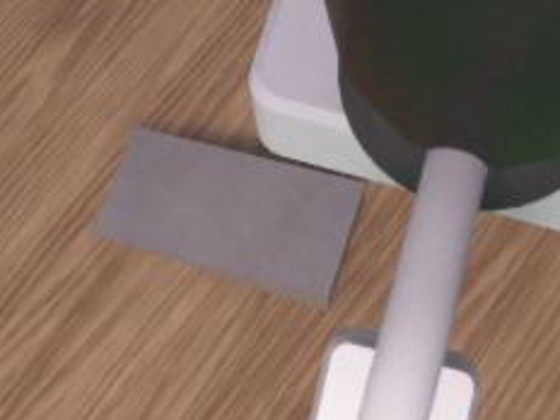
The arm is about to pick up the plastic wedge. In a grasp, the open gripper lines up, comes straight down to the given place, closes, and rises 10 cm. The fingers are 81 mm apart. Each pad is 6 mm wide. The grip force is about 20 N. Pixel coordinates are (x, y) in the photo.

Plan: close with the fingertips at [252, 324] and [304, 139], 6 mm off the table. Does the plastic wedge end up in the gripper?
Yes
